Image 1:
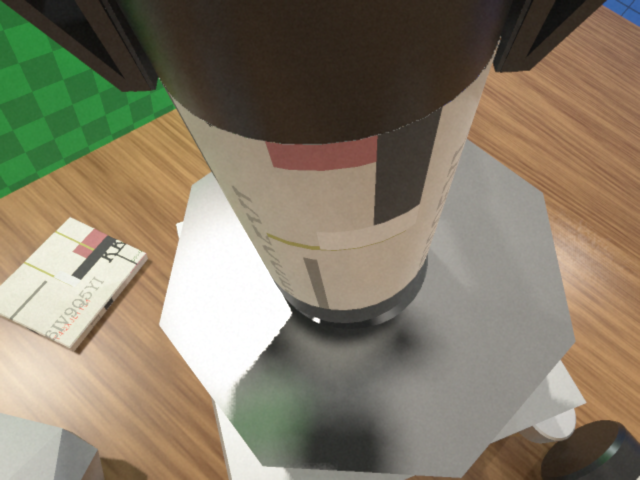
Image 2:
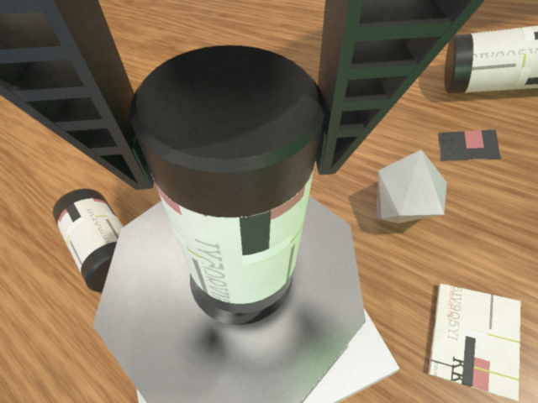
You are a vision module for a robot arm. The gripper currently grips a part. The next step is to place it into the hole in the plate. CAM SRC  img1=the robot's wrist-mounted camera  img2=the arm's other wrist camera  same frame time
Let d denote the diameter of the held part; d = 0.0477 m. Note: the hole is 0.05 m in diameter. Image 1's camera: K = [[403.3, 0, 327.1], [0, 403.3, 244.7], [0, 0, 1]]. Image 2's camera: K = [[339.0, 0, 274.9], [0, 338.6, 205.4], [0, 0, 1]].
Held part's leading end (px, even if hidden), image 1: [344, 248]
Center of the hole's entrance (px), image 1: [349, 252]
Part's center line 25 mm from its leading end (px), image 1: [340, 205]
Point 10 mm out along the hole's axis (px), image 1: [350, 237]
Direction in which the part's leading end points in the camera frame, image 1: [0.08, 0.44, 0.90]
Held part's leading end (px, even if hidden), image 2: [243, 264]
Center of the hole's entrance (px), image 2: [241, 272]
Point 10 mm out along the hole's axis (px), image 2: [239, 263]
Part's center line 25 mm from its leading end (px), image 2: [241, 238]
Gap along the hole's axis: 0.57 cm
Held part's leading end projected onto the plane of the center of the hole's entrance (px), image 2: [244, 269]
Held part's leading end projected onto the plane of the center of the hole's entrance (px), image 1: [344, 256]
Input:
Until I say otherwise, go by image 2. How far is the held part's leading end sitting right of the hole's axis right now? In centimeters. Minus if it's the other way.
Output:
0.18
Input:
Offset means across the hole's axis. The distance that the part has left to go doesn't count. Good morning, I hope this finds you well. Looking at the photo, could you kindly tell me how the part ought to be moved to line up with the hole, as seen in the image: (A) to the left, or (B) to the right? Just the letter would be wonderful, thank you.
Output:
A
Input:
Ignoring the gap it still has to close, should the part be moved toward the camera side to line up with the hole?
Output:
Yes
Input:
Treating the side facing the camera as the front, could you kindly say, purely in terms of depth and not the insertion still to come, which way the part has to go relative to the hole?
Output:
Toward the front
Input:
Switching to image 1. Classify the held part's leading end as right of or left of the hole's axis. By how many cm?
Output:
0.15 cm left
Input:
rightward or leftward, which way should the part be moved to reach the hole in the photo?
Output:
rightward
